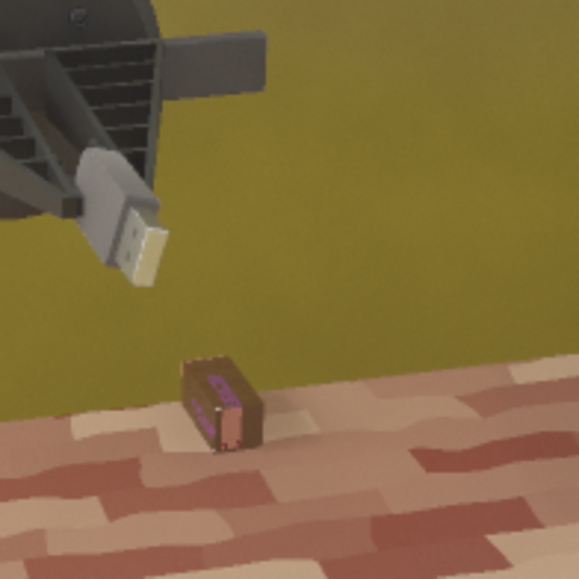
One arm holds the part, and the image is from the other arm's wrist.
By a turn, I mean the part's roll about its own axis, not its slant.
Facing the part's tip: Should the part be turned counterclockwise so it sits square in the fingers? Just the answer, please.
Yes
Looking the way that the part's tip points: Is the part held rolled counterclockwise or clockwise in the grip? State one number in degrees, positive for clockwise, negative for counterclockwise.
-16
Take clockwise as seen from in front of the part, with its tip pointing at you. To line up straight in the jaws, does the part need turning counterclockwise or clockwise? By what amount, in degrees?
Counterclockwise, 16°
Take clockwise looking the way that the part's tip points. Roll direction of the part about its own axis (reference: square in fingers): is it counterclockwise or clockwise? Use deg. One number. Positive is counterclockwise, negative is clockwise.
+16
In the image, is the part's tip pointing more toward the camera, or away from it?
Toward
